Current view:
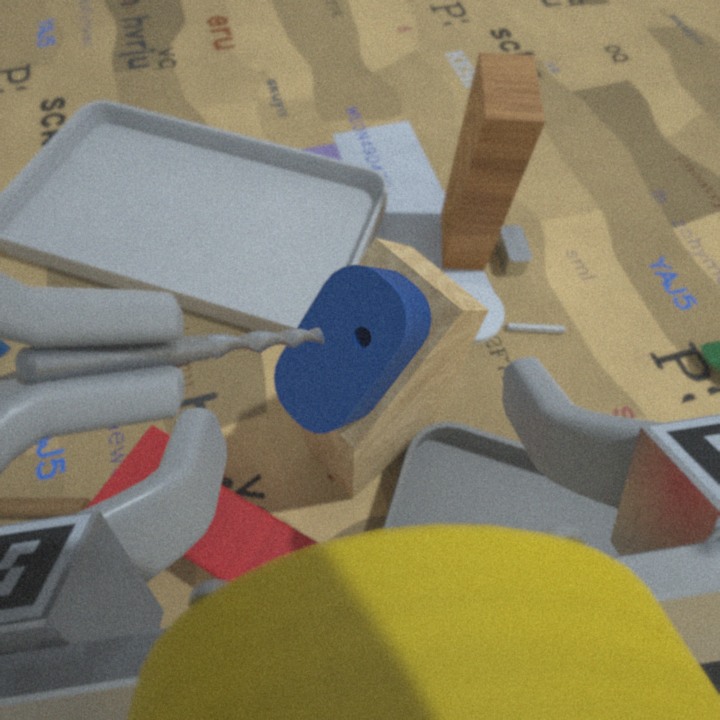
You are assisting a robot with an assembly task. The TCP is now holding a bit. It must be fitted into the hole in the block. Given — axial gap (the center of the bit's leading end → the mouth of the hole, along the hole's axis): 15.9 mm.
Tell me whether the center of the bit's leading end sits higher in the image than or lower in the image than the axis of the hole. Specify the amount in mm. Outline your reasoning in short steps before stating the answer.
Leading end at (319,336), hole at (361,337)
Gap along the axis ≈ 15.9 mm
Pushed straight in, it lands at (355,332)
Its miss has a component of 5.6 px up in the image
Scale that way ≈ 3.88 px/mm
Offset = 5.6 / 3.88 = 1.4 mm
Answer: 1.4 mm higher
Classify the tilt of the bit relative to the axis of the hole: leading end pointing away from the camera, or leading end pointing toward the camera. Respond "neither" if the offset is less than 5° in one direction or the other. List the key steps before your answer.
Leading end at (319,336)
50 mm back along its center line: (111,356)
If it were straight, that would be at (111,356)
The difference has a component of 0.0 px toward the camera
At about 4.29 px/mm, that's 0.0 / 4.29 = 0.0 mm
Its tail end leans asin(0.0 / 50) = 0° that way
Answer: neither
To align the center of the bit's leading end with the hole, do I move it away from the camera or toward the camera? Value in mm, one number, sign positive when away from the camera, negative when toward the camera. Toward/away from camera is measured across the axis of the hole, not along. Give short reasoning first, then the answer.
Leading end at (319,336), hole at (361,337)
Gap along the axis ≈ 15.9 mm
Pushed straight in, it lands at (355,332)
Its miss has a component of 6.0 px away from the camera
Scale that way ≈ 3.33 px/mm
Offset = 6.0 / 3.33 = 1.8 mm
Answer: -1.8
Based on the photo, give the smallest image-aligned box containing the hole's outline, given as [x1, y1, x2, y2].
[352, 326, 371, 348]
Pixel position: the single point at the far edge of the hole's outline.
(352,338)
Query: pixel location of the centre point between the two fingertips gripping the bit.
(167,351)
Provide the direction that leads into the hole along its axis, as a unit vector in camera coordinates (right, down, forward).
[0.50, -0.12, 0.86]
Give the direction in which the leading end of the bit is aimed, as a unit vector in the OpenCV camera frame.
[0.50, -0.12, 0.86]
